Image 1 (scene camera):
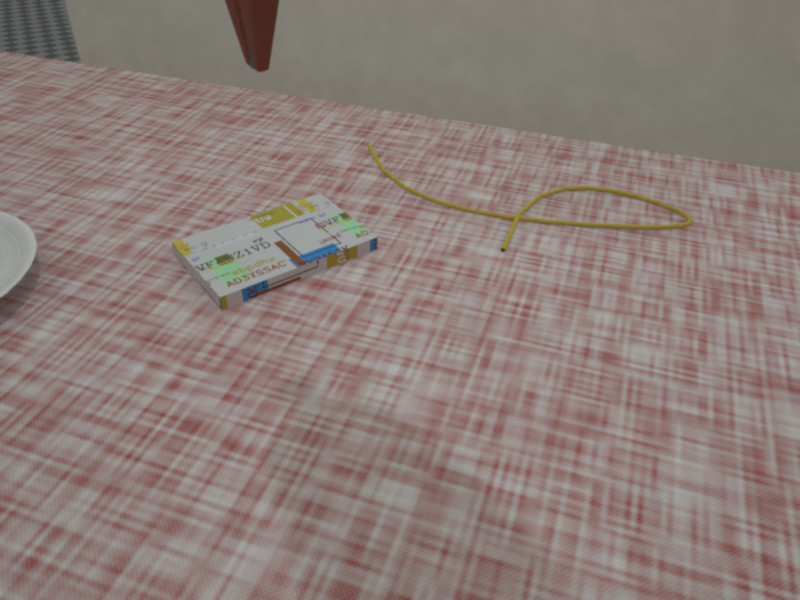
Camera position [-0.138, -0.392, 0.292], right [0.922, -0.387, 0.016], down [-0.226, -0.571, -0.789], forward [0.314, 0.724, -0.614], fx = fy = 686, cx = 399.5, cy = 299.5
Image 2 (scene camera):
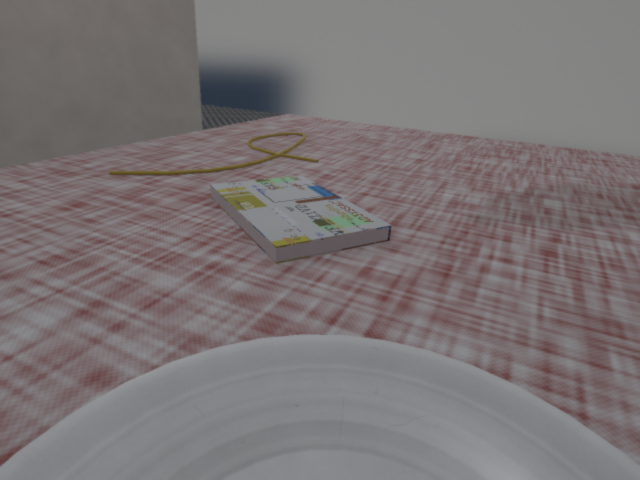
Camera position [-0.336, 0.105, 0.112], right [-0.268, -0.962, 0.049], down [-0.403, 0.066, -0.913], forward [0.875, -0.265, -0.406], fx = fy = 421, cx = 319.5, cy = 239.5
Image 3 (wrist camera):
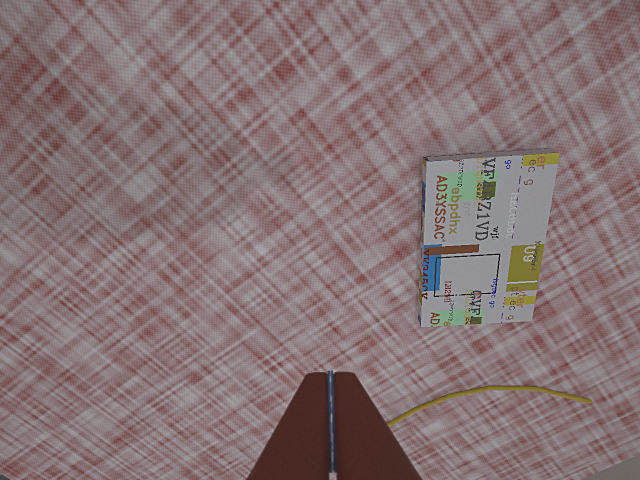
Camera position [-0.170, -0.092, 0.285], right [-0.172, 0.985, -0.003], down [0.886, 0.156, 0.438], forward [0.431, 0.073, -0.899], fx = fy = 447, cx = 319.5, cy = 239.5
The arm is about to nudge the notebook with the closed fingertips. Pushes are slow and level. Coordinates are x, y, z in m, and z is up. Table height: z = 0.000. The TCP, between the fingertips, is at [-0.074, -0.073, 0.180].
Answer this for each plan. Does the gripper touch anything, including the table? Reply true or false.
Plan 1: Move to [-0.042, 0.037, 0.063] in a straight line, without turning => false
